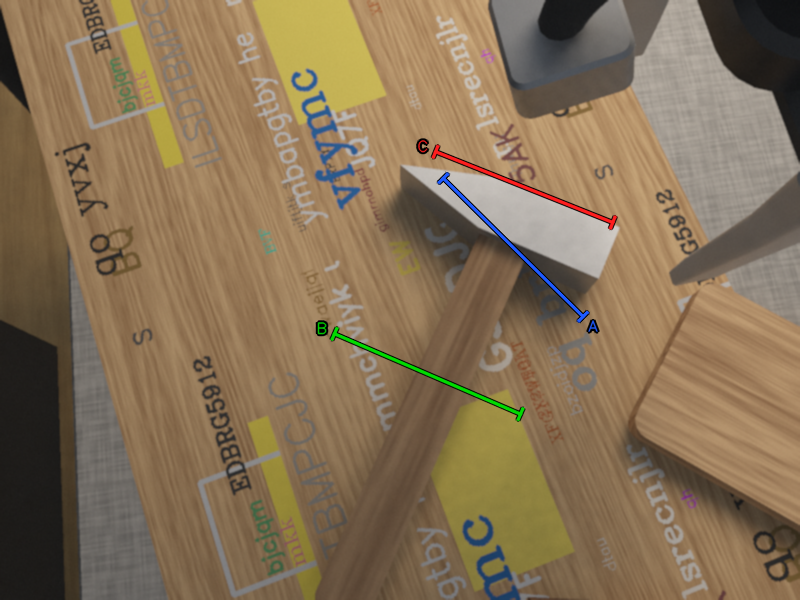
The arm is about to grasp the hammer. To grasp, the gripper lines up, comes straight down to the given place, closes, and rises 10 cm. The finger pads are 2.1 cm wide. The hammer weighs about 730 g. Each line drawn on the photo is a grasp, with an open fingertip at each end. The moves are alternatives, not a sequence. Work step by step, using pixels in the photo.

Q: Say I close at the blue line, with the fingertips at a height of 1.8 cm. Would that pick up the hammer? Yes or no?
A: Open fingertips: [443, 178] and [583, 316]
Way in: a finger hits the hammer at [421, 172].
Answer: No

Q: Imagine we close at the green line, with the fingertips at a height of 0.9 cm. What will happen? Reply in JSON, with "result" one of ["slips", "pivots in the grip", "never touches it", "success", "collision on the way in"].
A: Open fingertips: [334, 333] and [520, 414]
Way in: clear.
The fingers overlap it by 1.4 cm from their tips.
Width at the pads: 2.8 cm
Once gripped, the pads press on it about 5° from head-on.
Weight: about 730 g
Center of mass: [510, 245], 8.1 cm horizontally from the middle of where it's gripped
That's more twist than the pads can resist.
Answer: {"result": "pivots in the grip"}
